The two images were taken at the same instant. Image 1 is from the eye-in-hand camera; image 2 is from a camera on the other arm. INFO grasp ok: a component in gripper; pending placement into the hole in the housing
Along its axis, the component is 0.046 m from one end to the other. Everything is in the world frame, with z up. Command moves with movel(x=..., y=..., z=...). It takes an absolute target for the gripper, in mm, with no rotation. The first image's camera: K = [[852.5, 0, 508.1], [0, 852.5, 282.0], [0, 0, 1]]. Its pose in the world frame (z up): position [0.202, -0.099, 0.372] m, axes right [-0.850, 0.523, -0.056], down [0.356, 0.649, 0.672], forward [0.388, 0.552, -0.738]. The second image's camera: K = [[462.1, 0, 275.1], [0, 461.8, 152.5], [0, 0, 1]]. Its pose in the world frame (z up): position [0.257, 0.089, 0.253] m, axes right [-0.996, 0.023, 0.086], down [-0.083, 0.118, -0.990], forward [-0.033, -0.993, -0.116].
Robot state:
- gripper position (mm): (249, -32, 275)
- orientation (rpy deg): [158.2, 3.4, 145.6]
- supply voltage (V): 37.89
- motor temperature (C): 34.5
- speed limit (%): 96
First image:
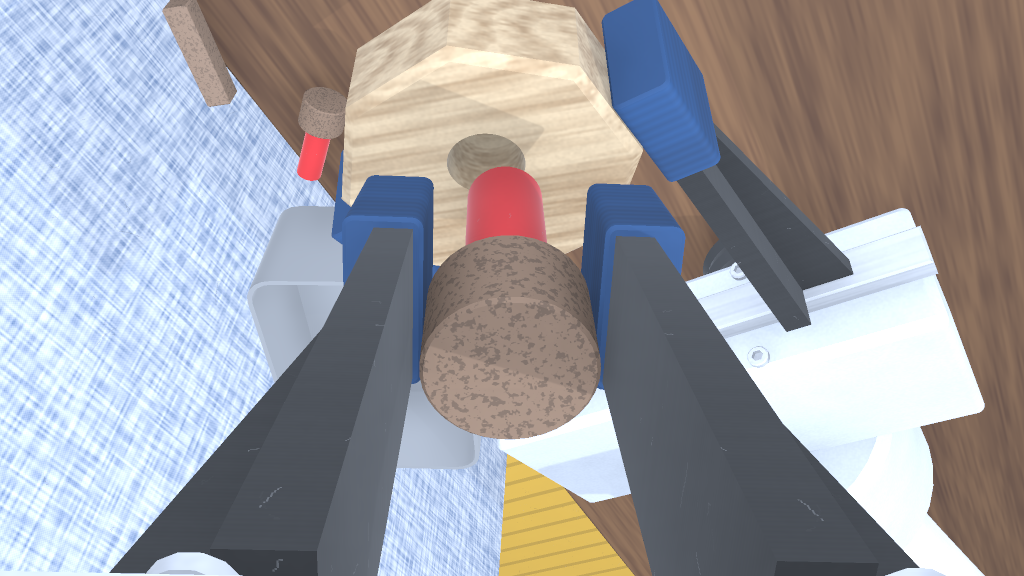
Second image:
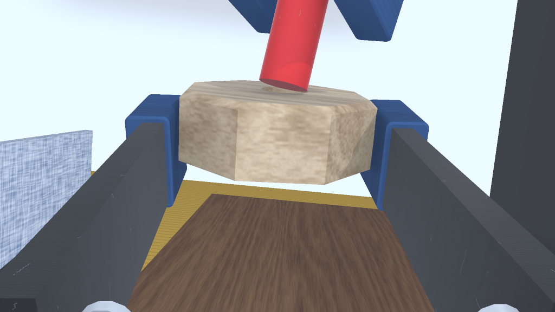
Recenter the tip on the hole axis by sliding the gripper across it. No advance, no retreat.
movel(x=248, y=-39, z=276)
